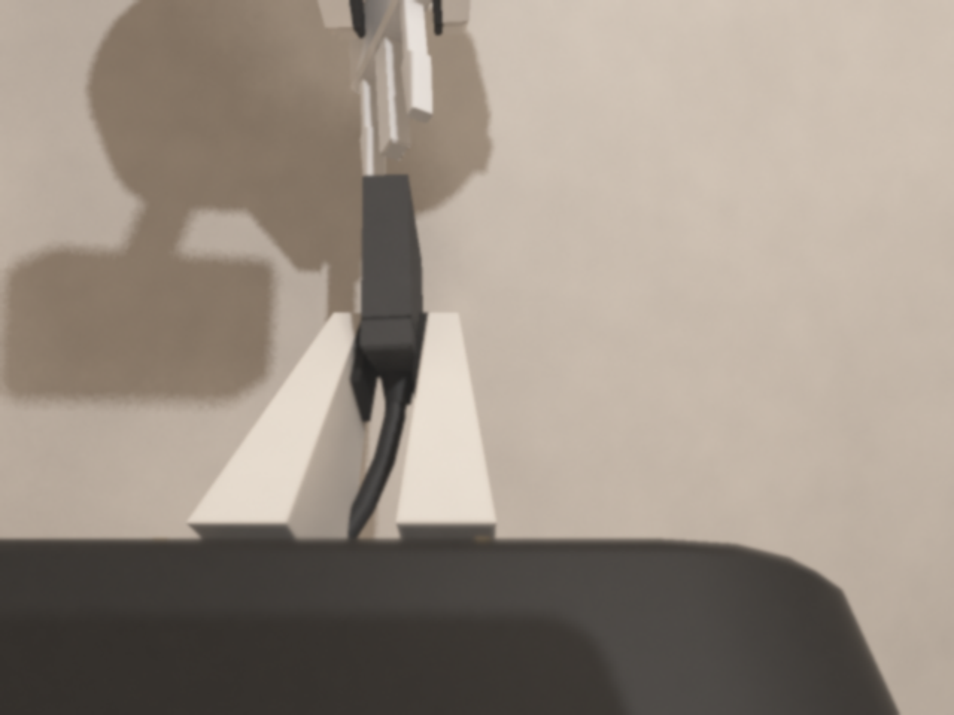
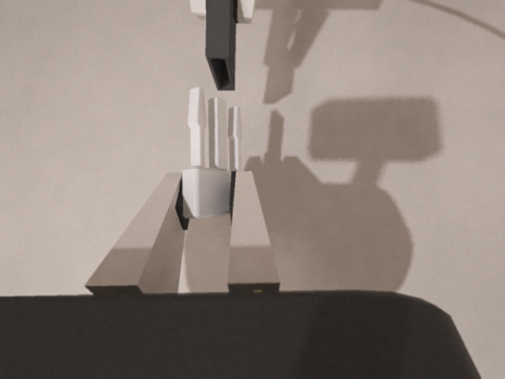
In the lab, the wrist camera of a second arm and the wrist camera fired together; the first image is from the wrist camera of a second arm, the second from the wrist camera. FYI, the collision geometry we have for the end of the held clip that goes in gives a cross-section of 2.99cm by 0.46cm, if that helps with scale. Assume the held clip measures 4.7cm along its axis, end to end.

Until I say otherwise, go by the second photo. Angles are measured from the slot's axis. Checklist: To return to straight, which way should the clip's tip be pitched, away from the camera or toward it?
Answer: The tip should be pitched 2° toward the camera.

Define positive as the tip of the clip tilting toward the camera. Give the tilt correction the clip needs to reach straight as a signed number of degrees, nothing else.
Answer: 2

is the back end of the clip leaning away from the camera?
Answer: no

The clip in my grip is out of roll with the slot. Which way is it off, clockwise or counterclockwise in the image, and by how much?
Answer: Counterclockwise, by 31°.

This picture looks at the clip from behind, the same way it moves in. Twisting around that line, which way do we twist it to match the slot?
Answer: Clockwise.

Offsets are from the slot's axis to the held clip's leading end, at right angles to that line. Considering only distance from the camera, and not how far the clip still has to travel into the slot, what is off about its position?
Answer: It is too close to the camera

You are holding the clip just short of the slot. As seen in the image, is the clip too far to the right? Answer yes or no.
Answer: No

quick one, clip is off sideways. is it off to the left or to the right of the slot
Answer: to the left

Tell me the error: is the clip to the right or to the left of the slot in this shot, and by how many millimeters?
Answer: To the left, 2 millimeters

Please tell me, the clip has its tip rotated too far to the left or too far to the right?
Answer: Too far to the left.

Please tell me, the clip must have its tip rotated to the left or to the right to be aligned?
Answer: To the right.

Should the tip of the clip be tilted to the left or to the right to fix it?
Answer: The tip should be tilted to the right.

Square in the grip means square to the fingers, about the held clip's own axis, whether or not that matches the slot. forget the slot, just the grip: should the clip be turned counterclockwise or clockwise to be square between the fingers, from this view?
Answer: clockwise

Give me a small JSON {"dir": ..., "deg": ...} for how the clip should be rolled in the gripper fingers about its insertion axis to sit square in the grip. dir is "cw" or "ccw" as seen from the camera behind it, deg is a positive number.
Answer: {"dir": "cw", "deg": 31}
